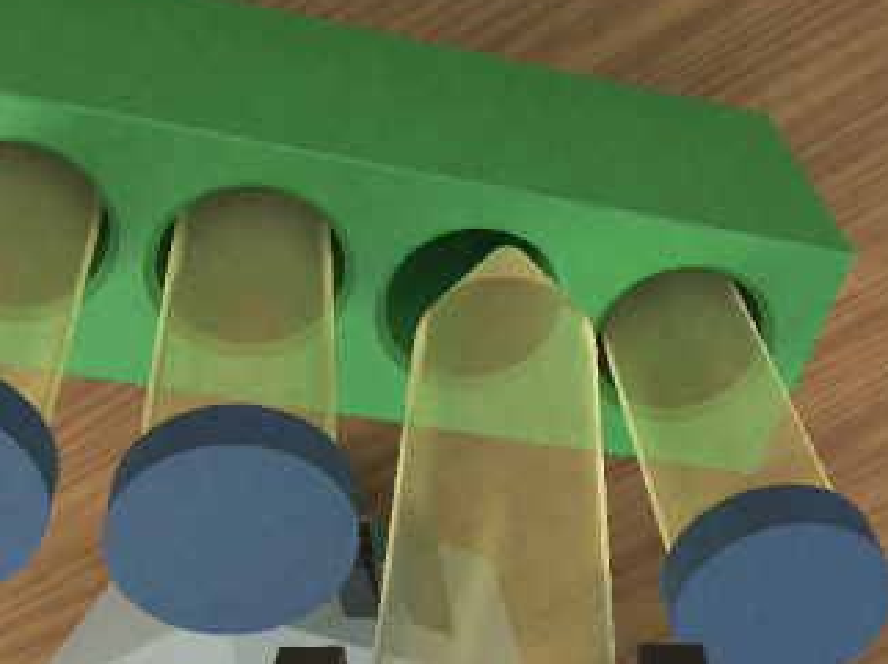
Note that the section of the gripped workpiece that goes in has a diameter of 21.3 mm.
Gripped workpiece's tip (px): [508, 263]
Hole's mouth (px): [474, 310]
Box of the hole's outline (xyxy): [385, 234, 562, 383]
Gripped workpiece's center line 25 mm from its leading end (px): [503, 384]
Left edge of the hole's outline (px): [386, 328]
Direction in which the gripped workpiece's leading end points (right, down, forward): [0.01, -0.49, 0.87]
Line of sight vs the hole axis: 35°
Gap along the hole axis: 9 mm
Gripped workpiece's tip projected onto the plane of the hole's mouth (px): [500, 228]
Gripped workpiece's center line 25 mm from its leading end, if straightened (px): [534, 381]

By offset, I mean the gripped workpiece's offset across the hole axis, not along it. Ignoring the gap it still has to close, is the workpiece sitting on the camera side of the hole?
Yes

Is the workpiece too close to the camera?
Yes.

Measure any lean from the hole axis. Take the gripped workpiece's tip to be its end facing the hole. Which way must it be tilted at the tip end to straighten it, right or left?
left
